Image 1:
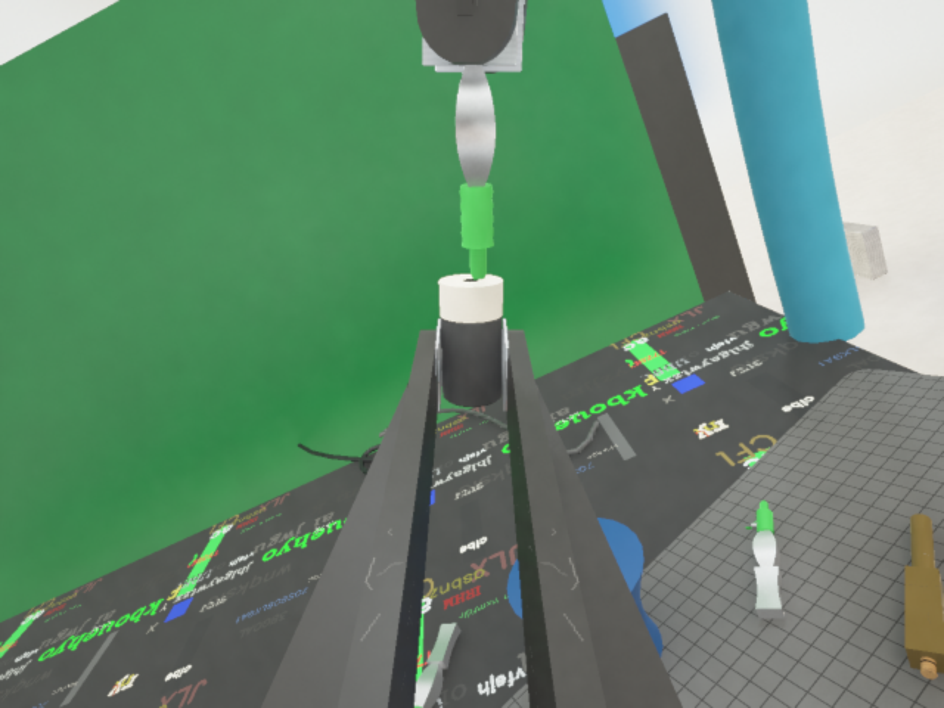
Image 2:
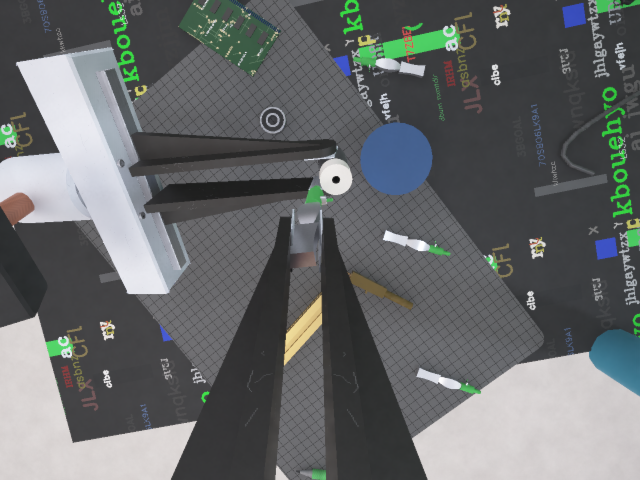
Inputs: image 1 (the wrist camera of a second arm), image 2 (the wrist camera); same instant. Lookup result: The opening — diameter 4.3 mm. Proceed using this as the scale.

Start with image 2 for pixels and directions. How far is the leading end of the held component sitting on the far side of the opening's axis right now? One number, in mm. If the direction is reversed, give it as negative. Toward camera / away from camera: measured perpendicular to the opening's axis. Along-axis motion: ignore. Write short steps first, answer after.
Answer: Image 2: leading end at (316, 188), opening at (336, 179)
Image 1: leading end at (478, 277), opening at (470, 280)
Let g be the gap along the axis, d the offset away from image 2's camera, and s the offset to the right in image 2
s ≈ -10.4 mm
In image 2 it looks 2.2 mm out along the axis: 0.36 g + 0.93 d + 0.07 s = 2.2
In image 1 it looks 0.6 mm out along the axis: 0.98 g + 0.21 s = 0.6
Solving: g = 2.8 mm, d = 2.0 mm
Final answer: 2.0

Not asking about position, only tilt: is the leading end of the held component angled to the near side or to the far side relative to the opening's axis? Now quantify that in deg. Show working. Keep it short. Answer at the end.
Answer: Leading end at (316, 188)
50 mm back along its center line: (306, 233)
If it were straight, that would be at (320, 234)
The difference has a component of 1.8 px to the near side
At about 2.17 px/mm, that's 1.8 / 2.17 = 0.8 mm
Its rear end leans asin(0.8 / 50) = 1° that way, so its leading end points to the far side
Final answer: far side, 1°

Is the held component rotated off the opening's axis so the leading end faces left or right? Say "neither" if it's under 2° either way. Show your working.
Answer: Leading end at (316, 188)
50 mm back along its center line: (306, 233)
If it were straight, that would be at (320, 234)
The difference has a component of 13.2 px left
At about 2.45 px/mm, that's 13.2 / 2.45 = 5.4 mm
Its rear end leans asin(5.4 / 50) = 6° that way, so its leading end points right
Final answer: right

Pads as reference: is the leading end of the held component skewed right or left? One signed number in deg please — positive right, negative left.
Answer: 5

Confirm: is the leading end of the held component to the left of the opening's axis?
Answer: yes
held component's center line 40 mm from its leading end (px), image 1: (473, 101)
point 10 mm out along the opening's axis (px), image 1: (470, 242)
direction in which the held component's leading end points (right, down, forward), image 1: [0.03, 0.90, 0.43]
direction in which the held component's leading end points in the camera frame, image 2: [0.07, -0.49, 0.87]
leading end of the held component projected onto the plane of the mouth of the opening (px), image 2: (316, 186)
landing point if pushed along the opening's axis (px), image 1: (478, 288)

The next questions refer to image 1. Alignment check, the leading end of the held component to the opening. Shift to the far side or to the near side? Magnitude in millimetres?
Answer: far side, 10.4 mm

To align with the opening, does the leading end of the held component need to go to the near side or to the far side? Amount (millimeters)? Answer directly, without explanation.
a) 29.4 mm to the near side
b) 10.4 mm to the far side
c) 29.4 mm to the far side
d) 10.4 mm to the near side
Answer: b
